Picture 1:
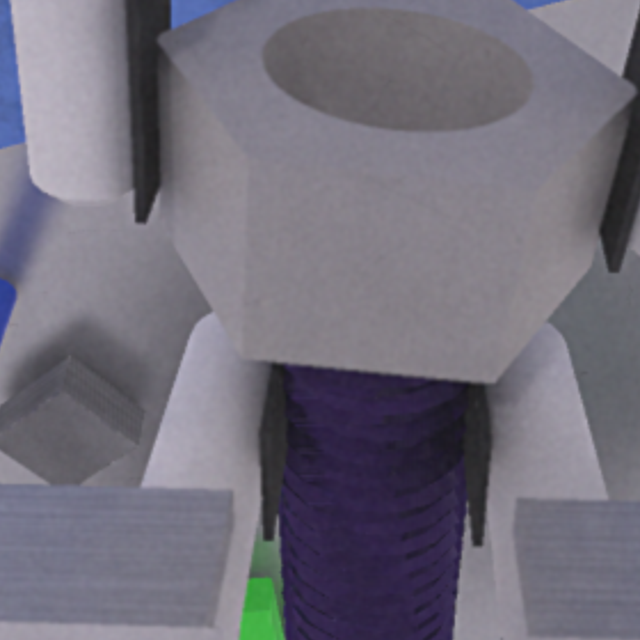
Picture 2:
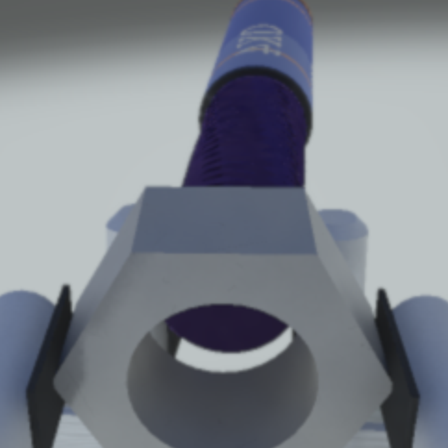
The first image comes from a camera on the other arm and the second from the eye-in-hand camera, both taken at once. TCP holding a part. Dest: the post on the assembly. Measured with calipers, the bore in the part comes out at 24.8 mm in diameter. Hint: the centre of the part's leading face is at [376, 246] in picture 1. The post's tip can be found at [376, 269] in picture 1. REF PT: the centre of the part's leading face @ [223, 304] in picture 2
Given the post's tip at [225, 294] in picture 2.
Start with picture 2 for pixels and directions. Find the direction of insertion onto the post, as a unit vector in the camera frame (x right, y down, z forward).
[0.10, -0.47, 0.88]
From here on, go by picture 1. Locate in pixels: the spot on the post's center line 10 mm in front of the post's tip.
[378, 188]
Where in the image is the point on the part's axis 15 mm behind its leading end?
[392, 116]
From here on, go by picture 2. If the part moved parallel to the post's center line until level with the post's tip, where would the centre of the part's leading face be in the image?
[225, 294]
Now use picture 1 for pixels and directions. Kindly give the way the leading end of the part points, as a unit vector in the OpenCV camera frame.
[-0.10, 0.80, 0.60]
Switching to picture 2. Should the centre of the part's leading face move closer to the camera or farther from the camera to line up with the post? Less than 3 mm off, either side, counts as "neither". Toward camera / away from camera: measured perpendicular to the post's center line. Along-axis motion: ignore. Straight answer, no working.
neither
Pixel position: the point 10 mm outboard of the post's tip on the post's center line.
[219, 330]
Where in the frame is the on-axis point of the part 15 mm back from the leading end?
[222, 361]
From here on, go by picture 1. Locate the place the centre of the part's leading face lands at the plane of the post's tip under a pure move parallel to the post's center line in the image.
[375, 269]
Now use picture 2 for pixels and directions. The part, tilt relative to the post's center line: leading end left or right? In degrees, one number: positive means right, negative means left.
-5
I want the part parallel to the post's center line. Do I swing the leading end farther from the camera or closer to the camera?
closer
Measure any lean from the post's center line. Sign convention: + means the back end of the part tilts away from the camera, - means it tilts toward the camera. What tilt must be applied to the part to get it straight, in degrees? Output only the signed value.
+2
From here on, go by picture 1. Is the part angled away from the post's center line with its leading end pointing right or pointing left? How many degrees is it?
5° left
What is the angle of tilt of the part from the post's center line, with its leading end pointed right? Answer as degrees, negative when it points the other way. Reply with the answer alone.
-5
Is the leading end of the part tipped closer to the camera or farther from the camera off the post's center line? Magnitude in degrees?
1° closer
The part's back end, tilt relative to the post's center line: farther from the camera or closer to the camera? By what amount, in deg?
1° farther
